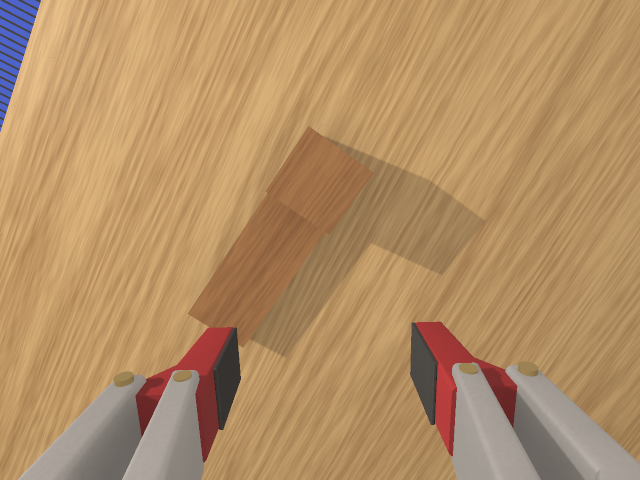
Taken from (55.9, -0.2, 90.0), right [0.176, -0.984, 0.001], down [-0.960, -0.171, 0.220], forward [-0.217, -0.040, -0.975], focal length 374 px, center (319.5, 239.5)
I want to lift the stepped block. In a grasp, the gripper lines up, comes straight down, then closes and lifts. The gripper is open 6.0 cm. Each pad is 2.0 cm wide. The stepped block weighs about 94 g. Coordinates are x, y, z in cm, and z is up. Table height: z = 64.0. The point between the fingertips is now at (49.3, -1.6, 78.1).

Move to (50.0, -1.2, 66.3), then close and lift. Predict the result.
The fingers miss it, and close on air.

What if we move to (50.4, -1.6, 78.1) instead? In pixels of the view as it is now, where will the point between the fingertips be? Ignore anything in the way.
(330, 322)

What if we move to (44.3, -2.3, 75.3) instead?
(319, 420)

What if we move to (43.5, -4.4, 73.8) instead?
(357, 419)

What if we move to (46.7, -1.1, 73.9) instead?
(302, 353)
